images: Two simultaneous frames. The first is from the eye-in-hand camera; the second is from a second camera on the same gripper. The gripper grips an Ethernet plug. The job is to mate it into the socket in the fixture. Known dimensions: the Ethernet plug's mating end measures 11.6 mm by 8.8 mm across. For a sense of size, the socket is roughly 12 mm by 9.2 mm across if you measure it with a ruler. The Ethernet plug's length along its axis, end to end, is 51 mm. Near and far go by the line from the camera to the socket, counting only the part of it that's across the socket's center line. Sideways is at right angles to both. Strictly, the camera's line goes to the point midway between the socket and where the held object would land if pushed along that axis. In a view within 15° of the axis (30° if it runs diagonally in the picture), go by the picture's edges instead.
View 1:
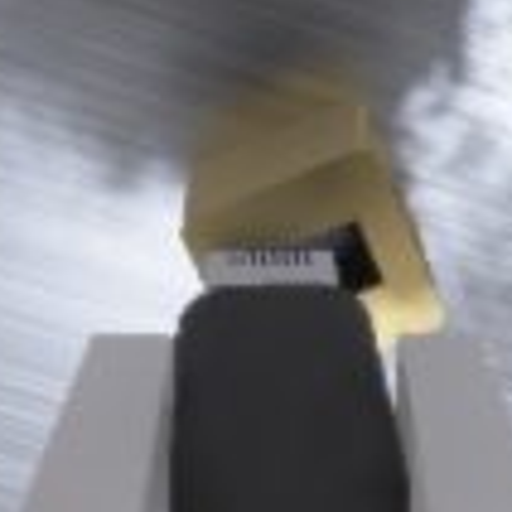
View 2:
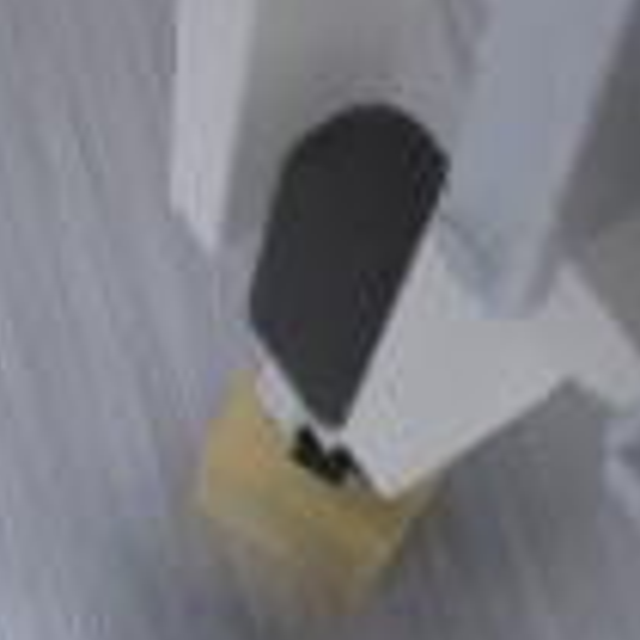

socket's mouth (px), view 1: (312, 275)
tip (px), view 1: (268, 284)
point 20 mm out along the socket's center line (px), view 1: (318, 356)
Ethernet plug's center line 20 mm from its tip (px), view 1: (276, 371)
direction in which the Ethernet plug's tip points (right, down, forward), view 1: [-0.04, -0.39, 0.92]
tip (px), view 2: (321, 381)
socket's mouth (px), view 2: (345, 423)
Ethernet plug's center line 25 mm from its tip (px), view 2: (354, 301)
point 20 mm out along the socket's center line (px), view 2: (374, 356)
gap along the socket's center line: 2.0 mm
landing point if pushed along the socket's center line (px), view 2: (318, 387)
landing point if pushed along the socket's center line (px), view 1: (268, 277)
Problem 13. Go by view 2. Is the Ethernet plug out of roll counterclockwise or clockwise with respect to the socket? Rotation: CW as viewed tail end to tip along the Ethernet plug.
clockwise
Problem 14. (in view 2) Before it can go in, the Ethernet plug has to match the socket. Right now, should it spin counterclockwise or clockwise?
counterclockwise
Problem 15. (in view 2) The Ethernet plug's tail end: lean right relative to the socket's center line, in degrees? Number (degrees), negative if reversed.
+1
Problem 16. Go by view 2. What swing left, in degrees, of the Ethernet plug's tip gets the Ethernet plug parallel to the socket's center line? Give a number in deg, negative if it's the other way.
-1
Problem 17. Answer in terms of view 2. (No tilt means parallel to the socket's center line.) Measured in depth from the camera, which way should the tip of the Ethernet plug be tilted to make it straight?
Toward the camera
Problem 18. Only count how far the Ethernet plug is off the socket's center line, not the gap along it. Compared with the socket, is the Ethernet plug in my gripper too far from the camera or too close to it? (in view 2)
It's too far from the camera.
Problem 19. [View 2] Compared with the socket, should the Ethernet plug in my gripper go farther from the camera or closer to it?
It should go closer to the camera.
